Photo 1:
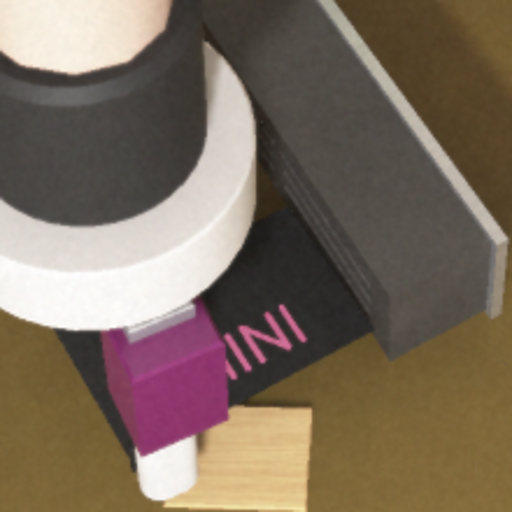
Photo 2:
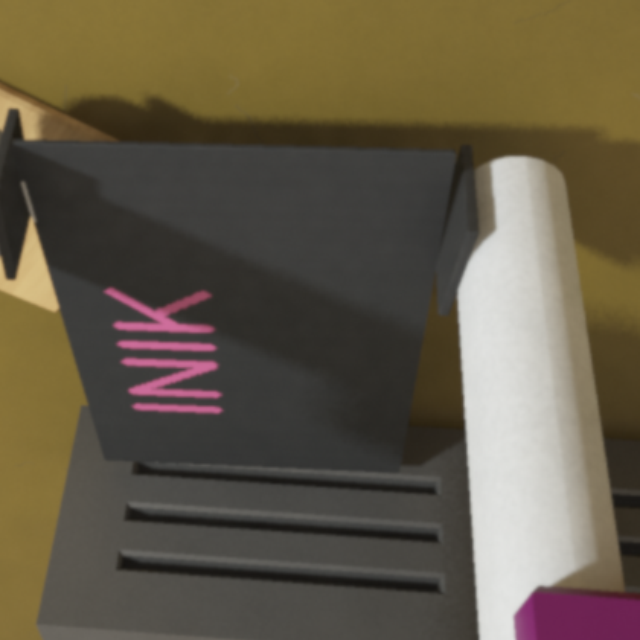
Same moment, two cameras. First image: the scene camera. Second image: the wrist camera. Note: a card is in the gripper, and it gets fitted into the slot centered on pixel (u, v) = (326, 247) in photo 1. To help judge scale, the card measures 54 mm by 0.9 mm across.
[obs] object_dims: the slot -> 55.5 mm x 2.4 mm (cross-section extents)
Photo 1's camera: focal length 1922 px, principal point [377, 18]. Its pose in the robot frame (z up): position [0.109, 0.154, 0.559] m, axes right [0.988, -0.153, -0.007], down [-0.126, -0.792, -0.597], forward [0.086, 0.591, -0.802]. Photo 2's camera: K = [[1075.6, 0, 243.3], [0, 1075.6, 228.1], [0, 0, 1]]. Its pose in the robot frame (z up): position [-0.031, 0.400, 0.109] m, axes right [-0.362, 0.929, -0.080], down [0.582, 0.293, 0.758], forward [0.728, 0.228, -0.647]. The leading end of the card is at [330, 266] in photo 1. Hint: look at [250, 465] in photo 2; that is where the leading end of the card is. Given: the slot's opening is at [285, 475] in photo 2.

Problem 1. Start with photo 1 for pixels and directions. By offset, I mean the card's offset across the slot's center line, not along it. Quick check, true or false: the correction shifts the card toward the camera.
False

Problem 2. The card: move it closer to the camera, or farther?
Farther

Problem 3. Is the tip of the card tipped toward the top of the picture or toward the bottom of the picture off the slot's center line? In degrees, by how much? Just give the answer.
0°

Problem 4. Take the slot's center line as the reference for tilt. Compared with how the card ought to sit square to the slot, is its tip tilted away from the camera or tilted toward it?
Away from the camera

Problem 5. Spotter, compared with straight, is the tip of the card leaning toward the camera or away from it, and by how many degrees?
Away from the camera, 2°

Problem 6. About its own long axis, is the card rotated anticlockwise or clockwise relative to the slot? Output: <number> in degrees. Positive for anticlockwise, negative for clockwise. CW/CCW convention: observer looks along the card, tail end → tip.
1

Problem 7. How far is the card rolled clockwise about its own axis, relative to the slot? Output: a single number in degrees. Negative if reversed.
-1
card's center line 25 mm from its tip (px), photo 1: [262, 301]
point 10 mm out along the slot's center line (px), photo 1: [299, 261]
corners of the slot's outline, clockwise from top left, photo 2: [137, 459], [437, 480], [437, 492], [135, 471]
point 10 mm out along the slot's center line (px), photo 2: [286, 449]
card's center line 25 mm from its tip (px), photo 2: [246, 397]
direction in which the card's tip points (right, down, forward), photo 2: [0.03, 0.62, 0.78]
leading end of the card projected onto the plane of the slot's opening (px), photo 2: [250, 470]
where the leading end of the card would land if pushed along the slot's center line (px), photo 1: [336, 263]
